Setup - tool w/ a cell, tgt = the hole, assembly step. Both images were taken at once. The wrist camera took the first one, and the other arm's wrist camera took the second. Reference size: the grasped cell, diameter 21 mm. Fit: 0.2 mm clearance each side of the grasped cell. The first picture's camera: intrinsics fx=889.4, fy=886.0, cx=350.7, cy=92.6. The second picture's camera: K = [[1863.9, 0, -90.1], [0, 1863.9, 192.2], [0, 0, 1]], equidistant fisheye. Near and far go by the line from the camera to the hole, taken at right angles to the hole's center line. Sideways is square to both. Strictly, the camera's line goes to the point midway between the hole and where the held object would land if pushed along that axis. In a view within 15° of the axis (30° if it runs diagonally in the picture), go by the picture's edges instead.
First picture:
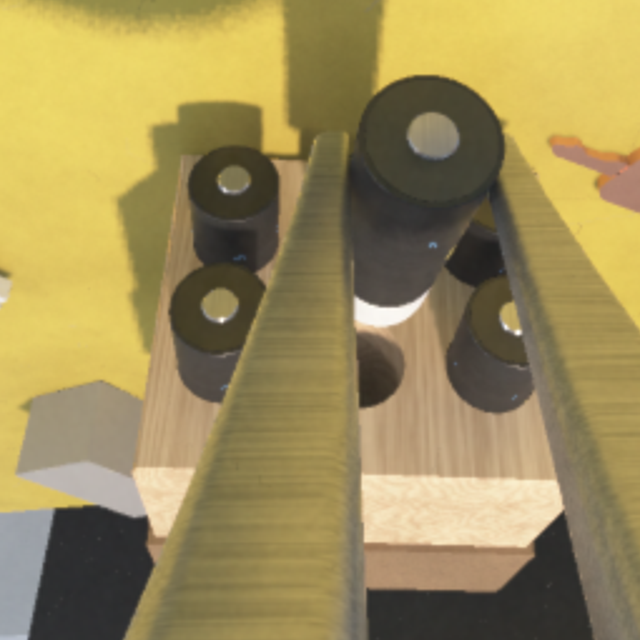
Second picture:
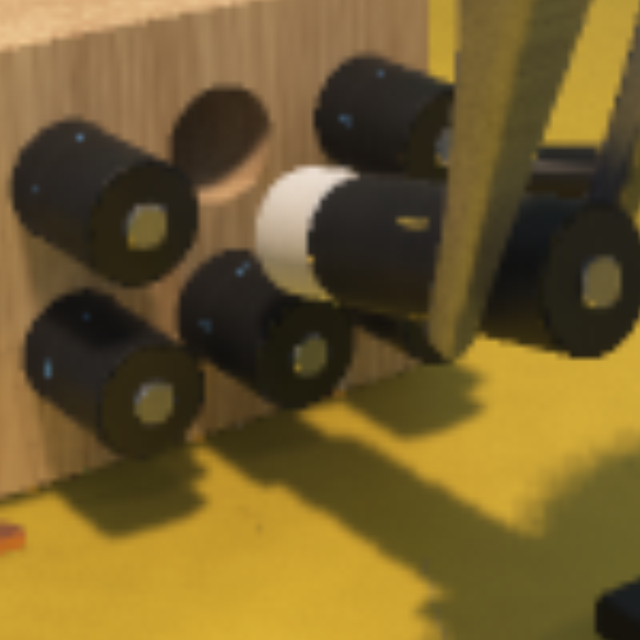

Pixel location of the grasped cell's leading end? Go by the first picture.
[378, 276]
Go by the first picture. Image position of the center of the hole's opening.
[358, 362]
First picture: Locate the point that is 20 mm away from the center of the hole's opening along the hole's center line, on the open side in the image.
[366, 325]
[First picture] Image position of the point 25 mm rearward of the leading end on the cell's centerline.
[393, 239]
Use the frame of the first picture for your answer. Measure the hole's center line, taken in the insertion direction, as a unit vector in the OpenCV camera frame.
[-0.08, 0.63, 0.77]
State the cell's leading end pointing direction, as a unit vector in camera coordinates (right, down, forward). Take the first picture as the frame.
[-0.08, 0.46, 0.88]
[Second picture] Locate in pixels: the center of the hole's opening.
[221, 144]
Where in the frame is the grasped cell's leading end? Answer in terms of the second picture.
[308, 230]
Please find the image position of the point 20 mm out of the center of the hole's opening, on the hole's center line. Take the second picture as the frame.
[285, 174]
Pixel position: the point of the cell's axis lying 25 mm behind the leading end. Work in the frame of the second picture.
[398, 246]
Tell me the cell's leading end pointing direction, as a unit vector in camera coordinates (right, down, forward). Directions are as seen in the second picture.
[-0.37, -0.08, 0.93]
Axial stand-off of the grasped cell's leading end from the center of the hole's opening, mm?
29 mm
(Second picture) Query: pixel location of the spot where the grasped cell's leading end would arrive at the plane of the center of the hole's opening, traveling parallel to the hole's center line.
[214, 183]
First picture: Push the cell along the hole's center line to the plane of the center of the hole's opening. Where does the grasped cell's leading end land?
[365, 334]
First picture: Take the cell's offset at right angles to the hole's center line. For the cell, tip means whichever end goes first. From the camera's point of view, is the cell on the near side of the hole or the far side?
The far side.
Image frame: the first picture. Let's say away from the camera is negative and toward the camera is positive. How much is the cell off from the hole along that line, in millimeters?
-7 mm
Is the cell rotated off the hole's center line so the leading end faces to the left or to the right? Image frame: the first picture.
left
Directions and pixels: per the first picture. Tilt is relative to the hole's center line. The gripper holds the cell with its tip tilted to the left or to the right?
The tip is tilted to the left.
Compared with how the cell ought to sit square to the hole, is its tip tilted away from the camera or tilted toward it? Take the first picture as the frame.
Away from the camera
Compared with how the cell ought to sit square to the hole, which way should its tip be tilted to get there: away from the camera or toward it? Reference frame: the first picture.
Toward it
